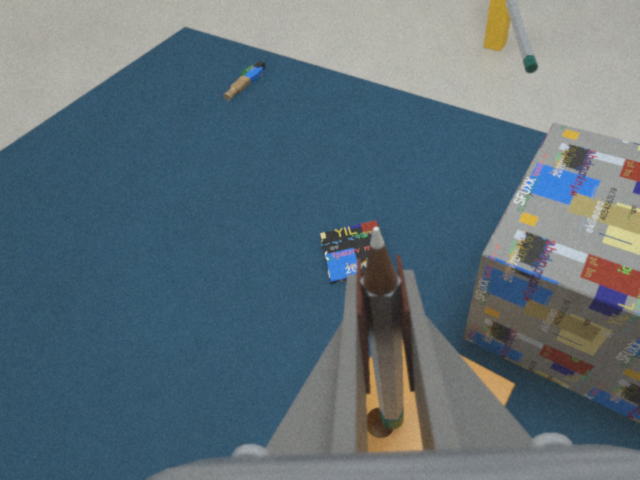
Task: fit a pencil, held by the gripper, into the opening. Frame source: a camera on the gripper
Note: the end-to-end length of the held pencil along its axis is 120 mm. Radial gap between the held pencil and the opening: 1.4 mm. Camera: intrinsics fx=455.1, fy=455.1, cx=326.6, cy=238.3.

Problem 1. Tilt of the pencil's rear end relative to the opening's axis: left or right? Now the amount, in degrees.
0°

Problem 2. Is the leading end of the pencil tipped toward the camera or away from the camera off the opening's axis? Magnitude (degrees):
0°

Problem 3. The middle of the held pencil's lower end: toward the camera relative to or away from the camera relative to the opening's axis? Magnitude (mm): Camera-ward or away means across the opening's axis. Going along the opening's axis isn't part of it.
away, 1 mm
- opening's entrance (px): [380, 422]
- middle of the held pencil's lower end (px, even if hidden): [392, 418]
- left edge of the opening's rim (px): [365, 423]
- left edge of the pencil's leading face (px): [383, 418]
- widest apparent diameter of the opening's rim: 31 px
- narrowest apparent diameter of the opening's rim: 30 px
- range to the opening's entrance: 19.6 cm
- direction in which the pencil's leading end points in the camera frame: [0.14, 0.61, 0.78]
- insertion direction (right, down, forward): [0.14, 0.61, 0.78]
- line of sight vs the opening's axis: 16°
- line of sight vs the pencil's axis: 16°
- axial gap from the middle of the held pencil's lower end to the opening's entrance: 2 mm
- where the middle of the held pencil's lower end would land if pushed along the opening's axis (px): [392, 419]
